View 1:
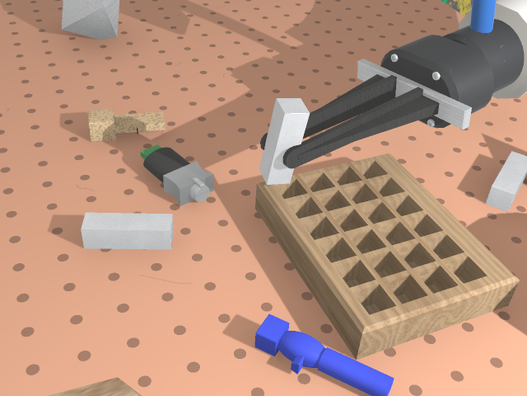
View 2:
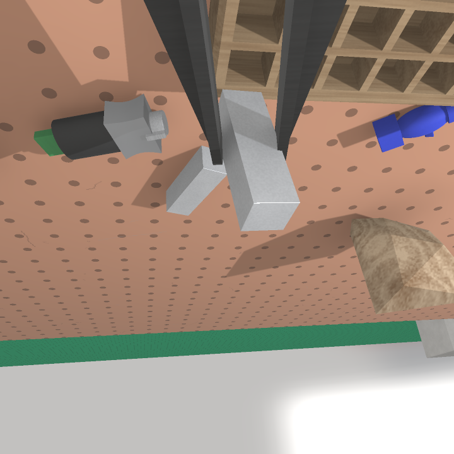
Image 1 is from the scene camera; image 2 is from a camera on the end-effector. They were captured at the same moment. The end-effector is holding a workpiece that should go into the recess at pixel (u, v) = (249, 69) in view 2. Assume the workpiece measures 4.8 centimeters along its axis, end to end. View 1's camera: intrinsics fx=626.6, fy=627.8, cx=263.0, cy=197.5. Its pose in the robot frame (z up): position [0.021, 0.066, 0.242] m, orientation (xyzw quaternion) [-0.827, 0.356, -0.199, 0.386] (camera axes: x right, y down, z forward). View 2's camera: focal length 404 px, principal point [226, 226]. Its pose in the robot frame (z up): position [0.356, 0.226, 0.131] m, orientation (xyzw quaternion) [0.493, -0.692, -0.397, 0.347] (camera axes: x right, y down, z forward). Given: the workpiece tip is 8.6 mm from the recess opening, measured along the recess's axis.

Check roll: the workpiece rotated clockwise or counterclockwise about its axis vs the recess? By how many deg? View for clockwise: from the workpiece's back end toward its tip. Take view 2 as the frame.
6° clockwise
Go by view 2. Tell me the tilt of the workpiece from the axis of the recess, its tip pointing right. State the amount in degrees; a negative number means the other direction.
-6
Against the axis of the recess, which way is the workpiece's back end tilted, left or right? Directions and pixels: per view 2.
Right
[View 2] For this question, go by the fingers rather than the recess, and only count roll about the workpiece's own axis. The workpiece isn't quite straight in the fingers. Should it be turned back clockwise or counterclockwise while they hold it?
It should be turned back counterclockwise, 17 degrees.
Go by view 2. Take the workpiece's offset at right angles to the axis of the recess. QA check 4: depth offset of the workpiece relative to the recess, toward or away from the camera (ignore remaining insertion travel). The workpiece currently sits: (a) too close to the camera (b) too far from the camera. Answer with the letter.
b
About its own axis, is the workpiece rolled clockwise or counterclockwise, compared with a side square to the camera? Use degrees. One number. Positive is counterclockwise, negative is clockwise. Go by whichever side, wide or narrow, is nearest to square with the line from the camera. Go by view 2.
-27
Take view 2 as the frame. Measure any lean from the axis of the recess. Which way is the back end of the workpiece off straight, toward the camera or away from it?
Toward the camera, by 5°.
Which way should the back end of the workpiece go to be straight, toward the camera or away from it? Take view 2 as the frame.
Away from the camera, by 5°.
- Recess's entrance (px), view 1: [290, 188]
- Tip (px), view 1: [274, 176]
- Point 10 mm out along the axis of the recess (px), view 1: [291, 174]
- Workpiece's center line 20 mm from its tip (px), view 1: [281, 148]
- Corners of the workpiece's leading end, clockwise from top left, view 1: [259, 169], [281, 168], [289, 183], [266, 184]
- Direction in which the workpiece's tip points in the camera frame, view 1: [-0.19, 0.75, 0.64]
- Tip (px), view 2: [237, 107]
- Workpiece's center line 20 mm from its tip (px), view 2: [249, 148]
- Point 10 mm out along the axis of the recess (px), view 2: [252, 90]
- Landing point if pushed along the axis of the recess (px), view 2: [234, 89]
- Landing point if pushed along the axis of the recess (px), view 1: [273, 188]
